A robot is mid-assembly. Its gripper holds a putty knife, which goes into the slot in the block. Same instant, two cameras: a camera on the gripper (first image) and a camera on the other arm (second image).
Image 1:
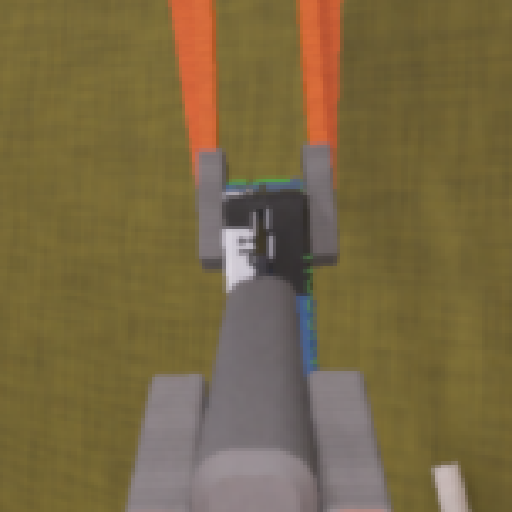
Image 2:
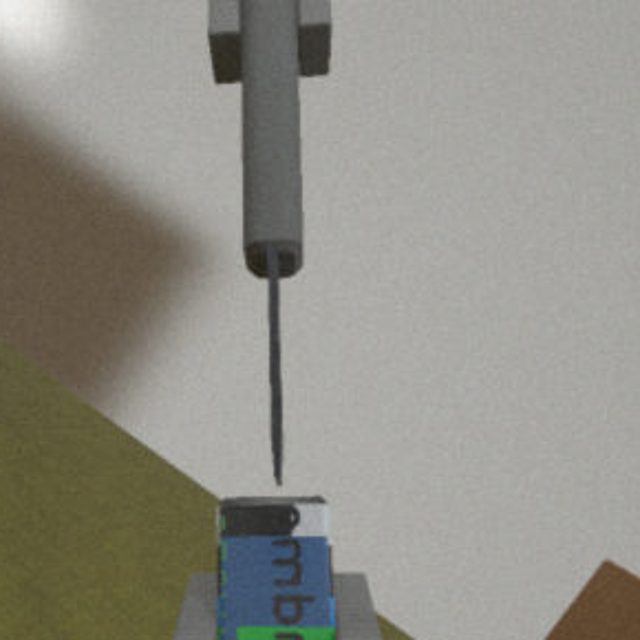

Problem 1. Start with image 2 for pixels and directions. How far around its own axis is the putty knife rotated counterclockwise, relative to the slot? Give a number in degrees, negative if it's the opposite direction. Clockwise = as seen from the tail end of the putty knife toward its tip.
0
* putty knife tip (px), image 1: [265, 270]
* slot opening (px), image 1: [264, 268]
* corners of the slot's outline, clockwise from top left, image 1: [255, 211], [267, 210], [274, 324], [261, 325]
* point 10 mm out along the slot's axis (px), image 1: [264, 276]
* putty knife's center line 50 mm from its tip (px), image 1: [263, 325]
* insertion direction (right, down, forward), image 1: [0.10, -0.06, 0.99]
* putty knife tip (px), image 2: [278, 482]
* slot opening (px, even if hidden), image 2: [279, 500]
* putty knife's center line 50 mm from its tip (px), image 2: [274, 266]
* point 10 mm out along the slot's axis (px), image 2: [278, 453]
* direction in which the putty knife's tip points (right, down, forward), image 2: [0.00, 0.98, -0.19]
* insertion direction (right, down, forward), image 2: [0.01, 0.98, -0.19]
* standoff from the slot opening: 3.7 mm
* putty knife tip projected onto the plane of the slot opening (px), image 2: [278, 500]
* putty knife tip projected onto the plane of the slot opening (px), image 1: [265, 267]
